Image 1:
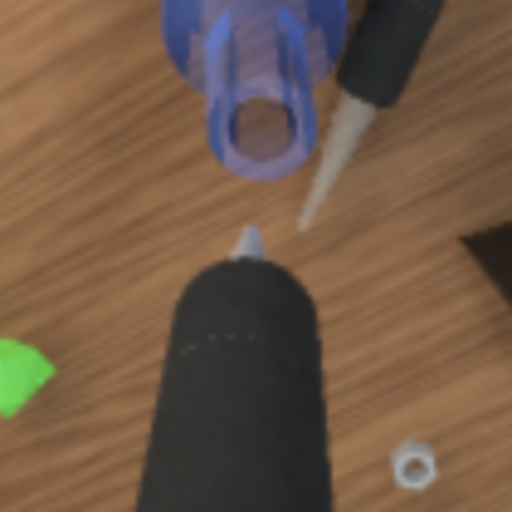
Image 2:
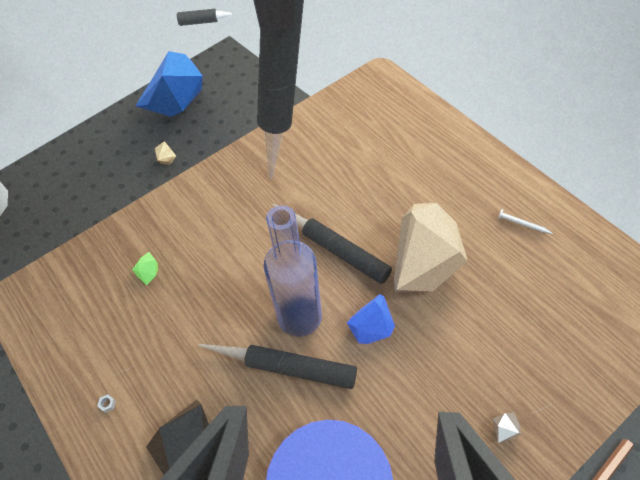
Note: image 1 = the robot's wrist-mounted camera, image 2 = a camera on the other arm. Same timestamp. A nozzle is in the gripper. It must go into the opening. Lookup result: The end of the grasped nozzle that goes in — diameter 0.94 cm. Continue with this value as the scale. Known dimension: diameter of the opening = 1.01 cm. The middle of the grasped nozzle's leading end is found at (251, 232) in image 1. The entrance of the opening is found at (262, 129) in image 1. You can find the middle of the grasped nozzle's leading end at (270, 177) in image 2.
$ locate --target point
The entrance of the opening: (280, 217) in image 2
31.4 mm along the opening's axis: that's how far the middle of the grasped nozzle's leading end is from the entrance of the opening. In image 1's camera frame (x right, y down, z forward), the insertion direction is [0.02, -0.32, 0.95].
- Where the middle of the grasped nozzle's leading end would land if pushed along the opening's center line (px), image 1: (245, 138)
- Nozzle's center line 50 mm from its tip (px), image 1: (242, 375)
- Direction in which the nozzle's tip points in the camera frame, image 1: [0.06, -0.16, 0.99]

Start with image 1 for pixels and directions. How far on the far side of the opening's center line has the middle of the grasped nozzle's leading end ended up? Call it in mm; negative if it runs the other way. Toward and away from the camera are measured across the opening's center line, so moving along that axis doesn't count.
+1.2

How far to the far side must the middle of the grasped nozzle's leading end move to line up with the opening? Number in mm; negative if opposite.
-1.2
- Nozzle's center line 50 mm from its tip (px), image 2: (276, 97)
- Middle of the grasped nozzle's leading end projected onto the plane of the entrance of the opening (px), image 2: (277, 214)
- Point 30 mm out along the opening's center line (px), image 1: (269, 218)
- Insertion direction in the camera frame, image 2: [0.04, 0.54, 0.84]

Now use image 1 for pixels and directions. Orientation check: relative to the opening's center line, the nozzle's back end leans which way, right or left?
Left

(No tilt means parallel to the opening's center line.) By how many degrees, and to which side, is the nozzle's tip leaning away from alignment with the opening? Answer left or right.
2 degrees, right

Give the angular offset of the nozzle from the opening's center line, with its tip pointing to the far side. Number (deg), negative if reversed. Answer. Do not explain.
+10

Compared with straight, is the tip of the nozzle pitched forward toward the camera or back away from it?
The tip is pitched back away from the camera.
